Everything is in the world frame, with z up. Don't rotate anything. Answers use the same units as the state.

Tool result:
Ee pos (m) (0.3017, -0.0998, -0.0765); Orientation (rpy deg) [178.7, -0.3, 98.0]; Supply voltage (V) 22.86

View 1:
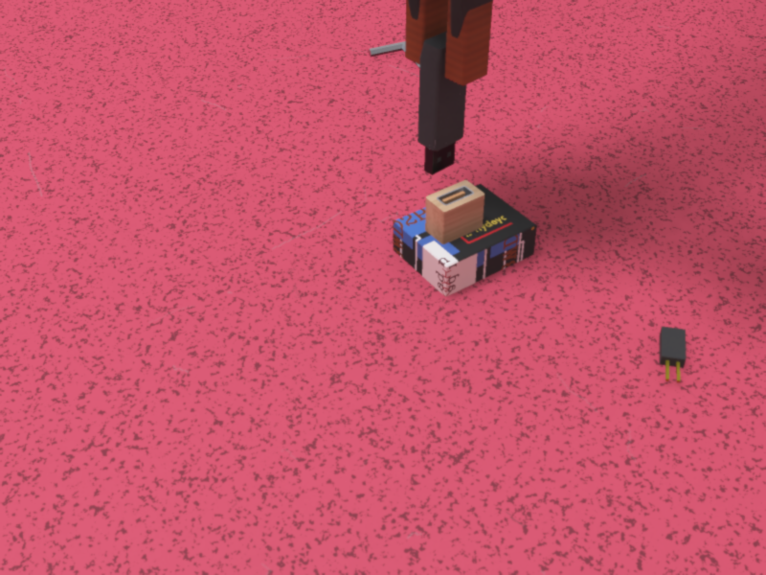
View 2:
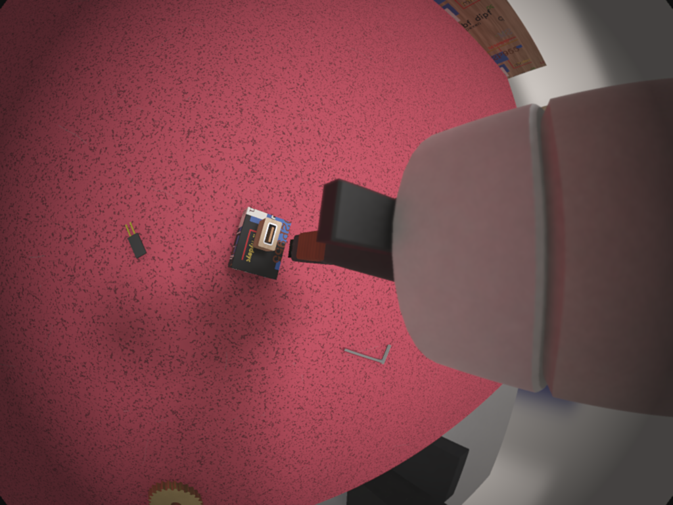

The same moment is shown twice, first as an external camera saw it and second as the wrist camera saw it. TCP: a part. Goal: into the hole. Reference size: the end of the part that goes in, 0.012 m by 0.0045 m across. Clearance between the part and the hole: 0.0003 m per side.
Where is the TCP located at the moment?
(0.3017, -0.0998, -0.0765)
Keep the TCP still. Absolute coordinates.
(0.3017, -0.0998, -0.0765)
